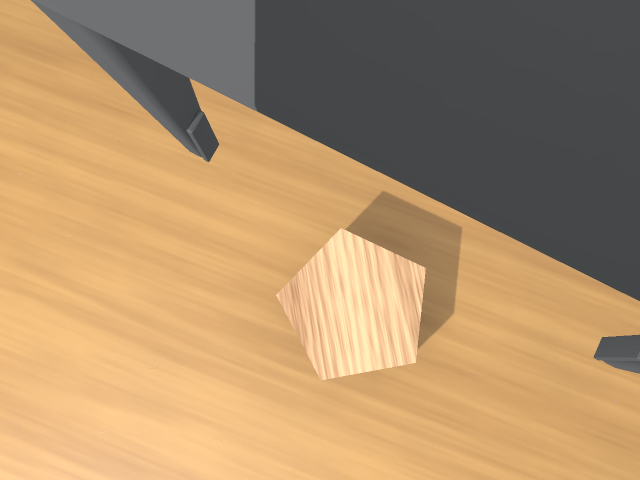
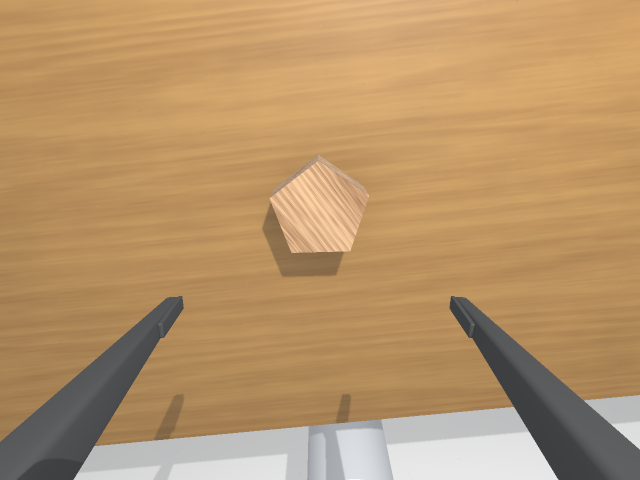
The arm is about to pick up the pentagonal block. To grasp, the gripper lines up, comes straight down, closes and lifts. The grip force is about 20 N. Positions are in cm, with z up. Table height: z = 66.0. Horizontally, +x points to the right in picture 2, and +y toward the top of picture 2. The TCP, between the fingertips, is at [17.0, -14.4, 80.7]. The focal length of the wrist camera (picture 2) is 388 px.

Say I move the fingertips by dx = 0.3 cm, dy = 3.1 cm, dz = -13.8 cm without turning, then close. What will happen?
It slips out of the fingers as they lift.

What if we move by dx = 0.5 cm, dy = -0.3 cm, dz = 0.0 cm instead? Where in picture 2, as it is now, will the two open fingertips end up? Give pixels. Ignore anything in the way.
[196, 308] and [461, 308]

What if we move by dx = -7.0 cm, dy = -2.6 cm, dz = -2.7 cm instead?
[64, 324] and [283, 324]

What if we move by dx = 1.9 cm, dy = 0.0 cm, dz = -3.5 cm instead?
[246, 267] and [465, 267]

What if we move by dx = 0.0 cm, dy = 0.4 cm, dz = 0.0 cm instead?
[182, 293] and [450, 293]

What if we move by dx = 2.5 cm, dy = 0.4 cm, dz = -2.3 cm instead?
[254, 270] and [489, 271]

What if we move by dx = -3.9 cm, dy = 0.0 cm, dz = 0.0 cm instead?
[85, 302] and [353, 302]
